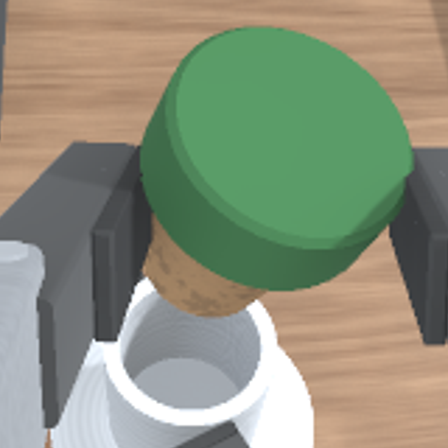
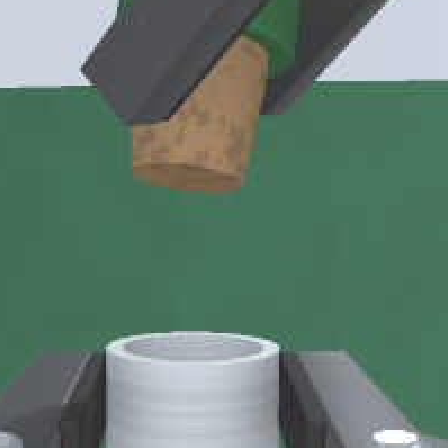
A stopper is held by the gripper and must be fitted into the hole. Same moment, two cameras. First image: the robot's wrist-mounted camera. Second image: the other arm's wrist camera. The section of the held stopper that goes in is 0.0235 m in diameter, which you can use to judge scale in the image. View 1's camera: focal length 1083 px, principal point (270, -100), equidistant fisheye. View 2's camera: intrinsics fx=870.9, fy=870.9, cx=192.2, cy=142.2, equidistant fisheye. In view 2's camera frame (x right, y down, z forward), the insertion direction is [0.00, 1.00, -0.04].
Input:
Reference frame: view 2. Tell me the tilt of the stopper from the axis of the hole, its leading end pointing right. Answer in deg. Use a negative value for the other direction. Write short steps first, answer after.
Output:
Leading end at (186, 178)
10 mm back along its center line: (193, 122)
If it were straight, that would be at (186, 120)
The difference has a component of 7.0 px right
At about 5.79 px/mm, that's 7.0 / 5.79 = 1.2 mm
Its back end leans asin(1.2 / 10) = 7° that way, so its leading end points left
=> -7
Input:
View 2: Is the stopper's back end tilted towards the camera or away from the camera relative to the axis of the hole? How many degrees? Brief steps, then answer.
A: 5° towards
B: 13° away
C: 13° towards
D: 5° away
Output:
If it were straight, the stopper would be seen about 90° from end-on
It's seen about 103° from end-on
Its back end leans 103 - 90 = 13° away from the camera, so its leading end points towards the camera
=> B
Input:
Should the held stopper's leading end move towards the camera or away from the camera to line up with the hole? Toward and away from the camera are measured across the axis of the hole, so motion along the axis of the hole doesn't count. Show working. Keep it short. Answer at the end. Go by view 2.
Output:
View 2: leading end at (186, 178), hole at (192, 347)
View 1: leading end at (203, 259), hole at (190, 345)
Let g be the gap along the axis, d the offset away from view 2's camera, and s the offset to the right in view 2
s ≈ -1.3 mm
In view 2 it looks 28.7 mm out along the axis: 0.98 g + 0.19 d = 28.7
In view 1 it looks 0.7 mm across the axis (right is positive): 0.83 d + 0.56 s = 0.7
Solving: g = 29.0 mm, d = 1.7 mm
=> towards
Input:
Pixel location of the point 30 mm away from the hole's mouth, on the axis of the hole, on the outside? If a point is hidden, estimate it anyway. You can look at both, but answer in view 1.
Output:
(198, 267)
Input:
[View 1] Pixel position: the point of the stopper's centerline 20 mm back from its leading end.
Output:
(250, 193)
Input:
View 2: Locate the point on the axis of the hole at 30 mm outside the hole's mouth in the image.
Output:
(193, 171)
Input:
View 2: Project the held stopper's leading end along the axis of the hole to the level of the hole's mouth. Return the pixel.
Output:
(185, 345)
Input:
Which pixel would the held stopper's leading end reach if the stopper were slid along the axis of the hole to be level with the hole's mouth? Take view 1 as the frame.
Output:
(195, 334)
